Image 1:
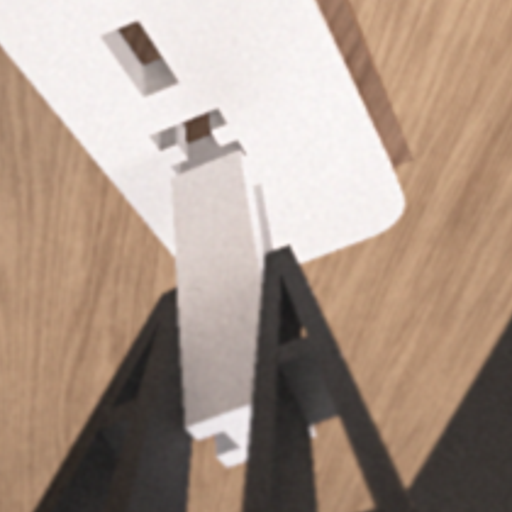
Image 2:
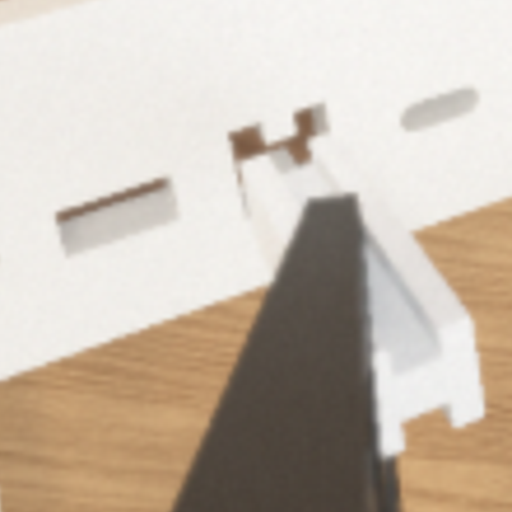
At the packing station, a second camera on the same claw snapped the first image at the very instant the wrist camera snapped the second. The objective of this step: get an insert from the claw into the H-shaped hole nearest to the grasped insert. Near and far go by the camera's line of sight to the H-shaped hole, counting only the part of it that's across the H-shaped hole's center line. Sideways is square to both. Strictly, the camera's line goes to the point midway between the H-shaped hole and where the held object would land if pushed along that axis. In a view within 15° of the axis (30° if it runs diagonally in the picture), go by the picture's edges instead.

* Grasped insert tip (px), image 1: (221, 186)
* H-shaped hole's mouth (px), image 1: (199, 145)
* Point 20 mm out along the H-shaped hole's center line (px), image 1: (209, 243)
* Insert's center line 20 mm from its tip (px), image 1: (235, 301)
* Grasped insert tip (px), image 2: (296, 189)
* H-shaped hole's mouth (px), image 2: (285, 160)
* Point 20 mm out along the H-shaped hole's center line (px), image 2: (340, 246)
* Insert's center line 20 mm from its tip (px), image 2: (356, 286)
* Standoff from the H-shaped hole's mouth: 12.2 mm
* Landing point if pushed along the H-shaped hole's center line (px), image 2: (264, 140)
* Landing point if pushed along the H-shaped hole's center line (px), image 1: (213, 129)
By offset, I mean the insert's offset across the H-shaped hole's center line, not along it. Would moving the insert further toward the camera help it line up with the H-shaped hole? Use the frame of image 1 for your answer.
No
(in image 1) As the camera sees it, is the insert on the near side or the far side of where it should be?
the near side
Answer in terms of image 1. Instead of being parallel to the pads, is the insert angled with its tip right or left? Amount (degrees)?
0 degrees
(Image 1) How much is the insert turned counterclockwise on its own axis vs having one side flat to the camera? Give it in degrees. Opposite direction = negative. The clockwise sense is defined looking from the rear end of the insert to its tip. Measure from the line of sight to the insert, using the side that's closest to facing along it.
19
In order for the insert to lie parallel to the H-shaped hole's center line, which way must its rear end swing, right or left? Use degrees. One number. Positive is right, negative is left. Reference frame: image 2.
0
